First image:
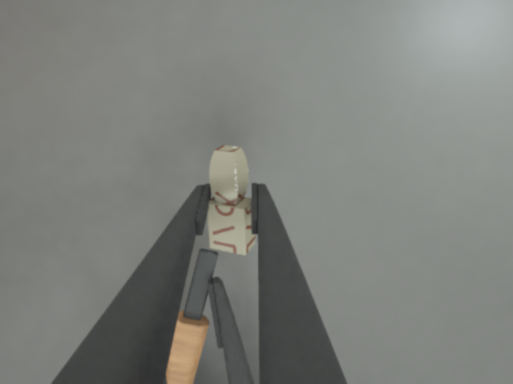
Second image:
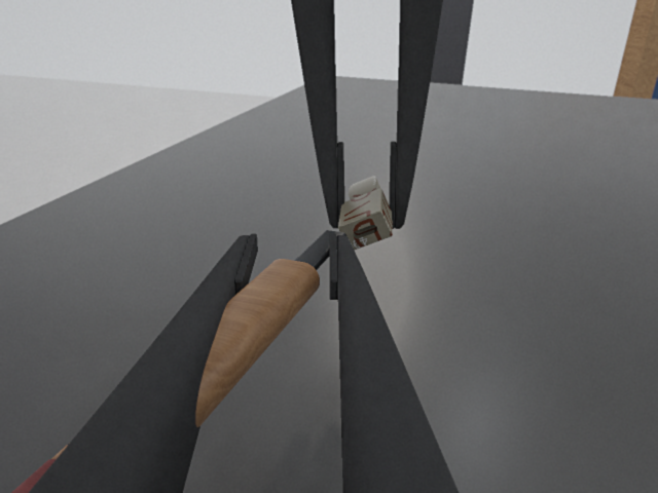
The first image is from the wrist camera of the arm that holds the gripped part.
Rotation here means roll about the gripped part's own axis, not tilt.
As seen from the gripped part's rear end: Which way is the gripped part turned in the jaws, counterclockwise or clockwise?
clockwise

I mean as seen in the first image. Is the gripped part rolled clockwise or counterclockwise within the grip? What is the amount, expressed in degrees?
clockwise, 23°

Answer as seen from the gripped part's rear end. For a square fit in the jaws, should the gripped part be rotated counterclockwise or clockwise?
counterclockwise
